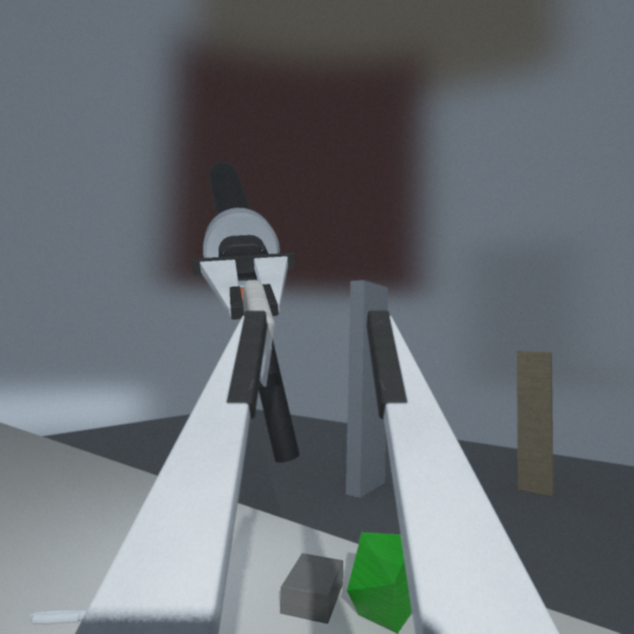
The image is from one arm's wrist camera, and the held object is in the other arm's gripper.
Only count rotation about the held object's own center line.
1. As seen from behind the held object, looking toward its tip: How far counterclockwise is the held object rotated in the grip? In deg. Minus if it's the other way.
11

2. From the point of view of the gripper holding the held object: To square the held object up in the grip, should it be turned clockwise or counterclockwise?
clockwise
